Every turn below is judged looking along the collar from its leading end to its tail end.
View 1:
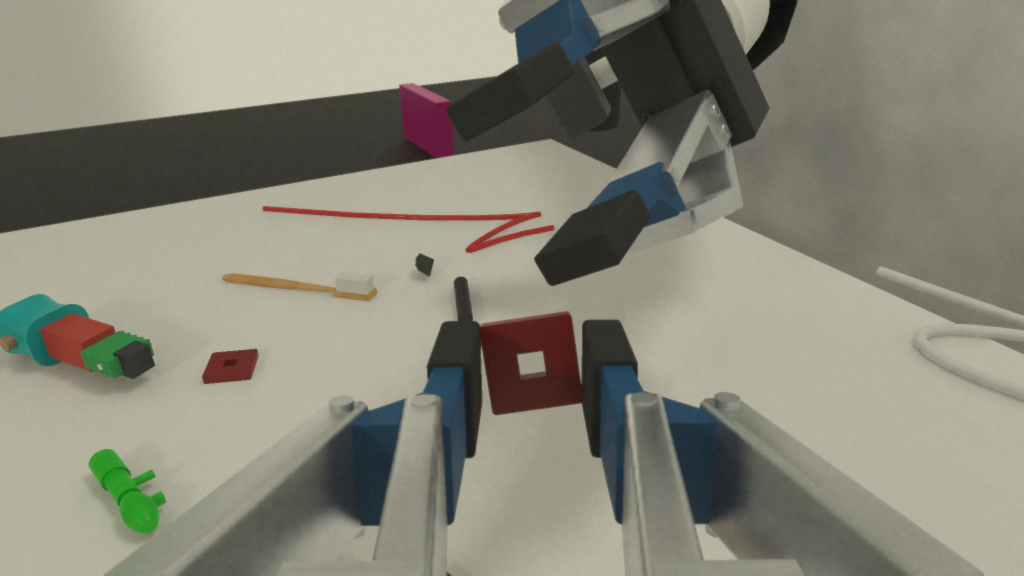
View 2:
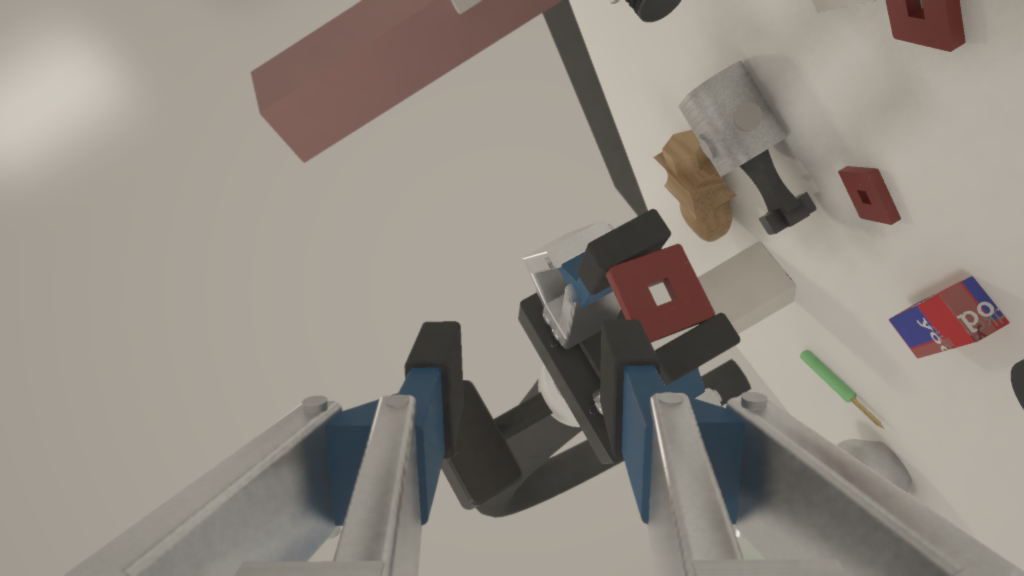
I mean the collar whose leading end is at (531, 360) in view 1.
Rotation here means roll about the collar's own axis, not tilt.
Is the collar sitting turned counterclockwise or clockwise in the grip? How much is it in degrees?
7.7° clockwise
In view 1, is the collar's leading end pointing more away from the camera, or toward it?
away
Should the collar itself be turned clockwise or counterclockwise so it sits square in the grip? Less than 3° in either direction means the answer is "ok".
counterclockwise
